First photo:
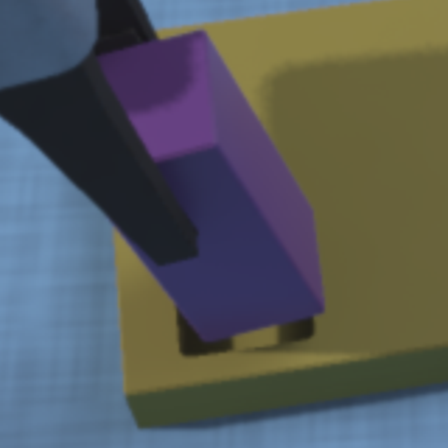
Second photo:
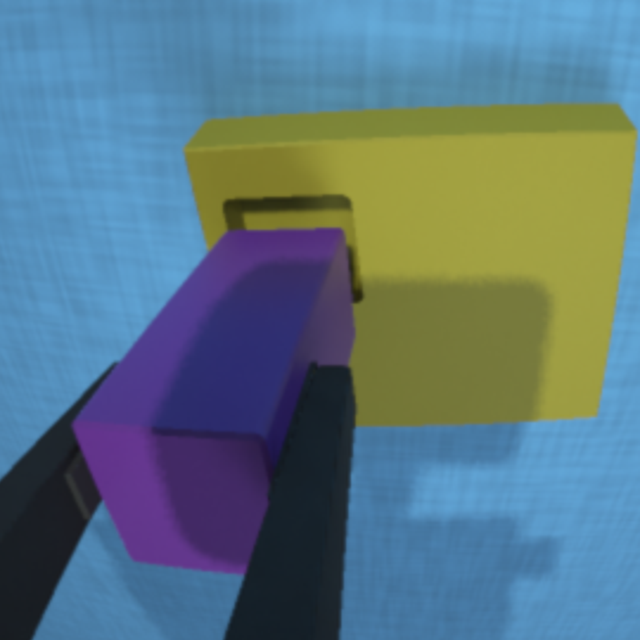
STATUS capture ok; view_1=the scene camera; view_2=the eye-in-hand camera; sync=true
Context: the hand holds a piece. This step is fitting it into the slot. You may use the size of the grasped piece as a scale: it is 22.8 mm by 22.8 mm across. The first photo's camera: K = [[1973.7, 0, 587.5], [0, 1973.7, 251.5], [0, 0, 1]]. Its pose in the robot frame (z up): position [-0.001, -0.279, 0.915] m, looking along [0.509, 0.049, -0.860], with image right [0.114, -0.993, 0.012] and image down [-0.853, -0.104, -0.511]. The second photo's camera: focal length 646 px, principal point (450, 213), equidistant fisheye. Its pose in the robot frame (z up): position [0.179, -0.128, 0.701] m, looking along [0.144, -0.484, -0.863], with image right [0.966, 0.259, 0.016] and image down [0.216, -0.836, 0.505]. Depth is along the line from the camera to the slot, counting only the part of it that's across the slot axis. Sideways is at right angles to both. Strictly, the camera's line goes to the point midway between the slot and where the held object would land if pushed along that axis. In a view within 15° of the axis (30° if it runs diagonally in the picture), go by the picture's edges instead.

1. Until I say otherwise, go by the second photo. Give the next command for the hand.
Swing the piece's rear end 5° right and 10° away from the camera, pivoting on its tip. Move the piece 0.1 cm left and 0.4 cm toward the camera. Then slide it straight in.
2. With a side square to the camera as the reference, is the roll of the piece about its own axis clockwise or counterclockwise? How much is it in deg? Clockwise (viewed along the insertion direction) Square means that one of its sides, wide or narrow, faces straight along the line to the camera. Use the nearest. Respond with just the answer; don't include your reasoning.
Counterclockwise, 31°
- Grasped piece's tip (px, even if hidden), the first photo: (259, 274)
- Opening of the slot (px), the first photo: (242, 290)
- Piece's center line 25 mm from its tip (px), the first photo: (212, 206)
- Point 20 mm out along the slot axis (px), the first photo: (226, 233)
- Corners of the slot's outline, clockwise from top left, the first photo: (170, 243), (302, 224), (316, 338), (179, 359)
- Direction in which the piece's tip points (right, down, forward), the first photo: [0.17, 0.47, 0.86]
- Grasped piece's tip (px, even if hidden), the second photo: (290, 285)
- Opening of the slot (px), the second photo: (294, 253)
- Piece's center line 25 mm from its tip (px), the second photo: (256, 356)
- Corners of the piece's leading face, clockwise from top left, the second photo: (227, 232), (342, 229), (353, 335), (245, 335)
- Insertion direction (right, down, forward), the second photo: [-0.02, -0.50, 0.86]
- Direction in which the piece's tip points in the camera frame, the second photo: [-0.01, -0.33, 0.94]
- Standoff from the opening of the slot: 0.5 cm
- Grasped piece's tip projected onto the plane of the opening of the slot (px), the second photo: (295, 269)
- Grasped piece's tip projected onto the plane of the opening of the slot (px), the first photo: (263, 288)
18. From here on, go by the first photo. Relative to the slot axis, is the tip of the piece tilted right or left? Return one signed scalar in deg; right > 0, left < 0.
11
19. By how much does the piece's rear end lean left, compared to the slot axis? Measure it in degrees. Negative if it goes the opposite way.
11
